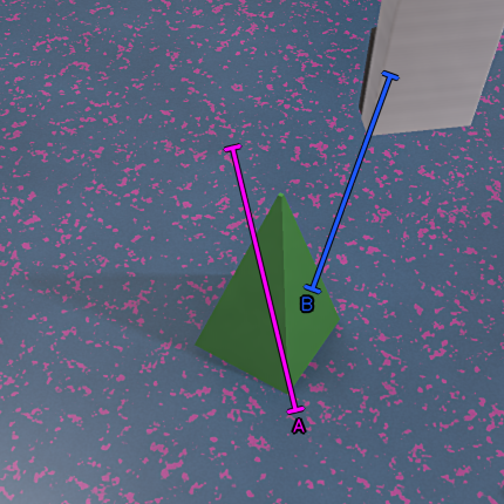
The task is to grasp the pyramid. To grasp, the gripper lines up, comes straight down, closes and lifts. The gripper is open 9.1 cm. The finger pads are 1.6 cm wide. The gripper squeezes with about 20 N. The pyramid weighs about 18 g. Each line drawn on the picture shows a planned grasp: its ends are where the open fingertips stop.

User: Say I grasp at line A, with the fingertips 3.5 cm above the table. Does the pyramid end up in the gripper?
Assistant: Yes.
